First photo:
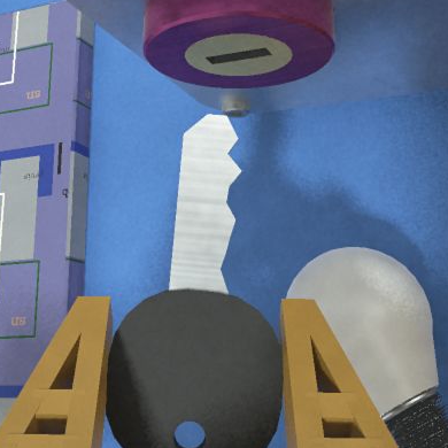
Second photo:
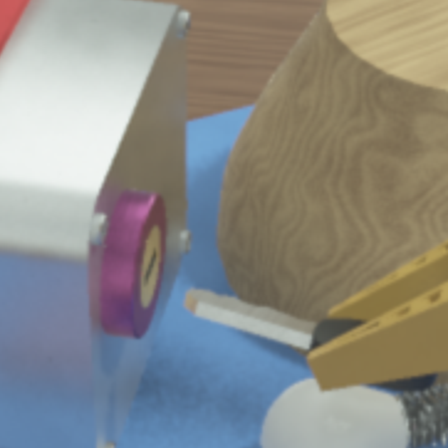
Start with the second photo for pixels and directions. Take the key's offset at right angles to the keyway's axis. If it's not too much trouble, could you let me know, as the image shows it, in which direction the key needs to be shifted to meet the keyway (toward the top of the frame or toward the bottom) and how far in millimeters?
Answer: Toward the top of the frame, 4 mm
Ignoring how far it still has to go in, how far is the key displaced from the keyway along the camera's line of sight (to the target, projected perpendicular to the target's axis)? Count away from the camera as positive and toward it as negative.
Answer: -2 mm
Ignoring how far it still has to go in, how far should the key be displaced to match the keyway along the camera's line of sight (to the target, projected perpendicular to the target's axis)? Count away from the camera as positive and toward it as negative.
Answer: +2 mm
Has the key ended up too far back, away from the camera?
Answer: No
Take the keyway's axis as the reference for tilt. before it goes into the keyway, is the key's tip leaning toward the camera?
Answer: no
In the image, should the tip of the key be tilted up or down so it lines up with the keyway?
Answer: down
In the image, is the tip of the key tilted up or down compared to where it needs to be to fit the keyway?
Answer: up
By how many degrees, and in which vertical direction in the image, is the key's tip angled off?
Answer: 8.6° up
